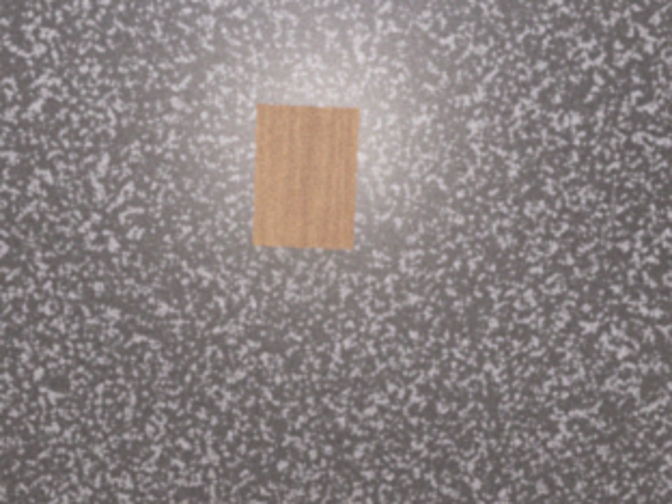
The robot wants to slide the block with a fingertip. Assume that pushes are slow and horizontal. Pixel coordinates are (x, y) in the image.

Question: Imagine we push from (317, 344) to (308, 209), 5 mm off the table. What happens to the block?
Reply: It slides along with almost no turn.
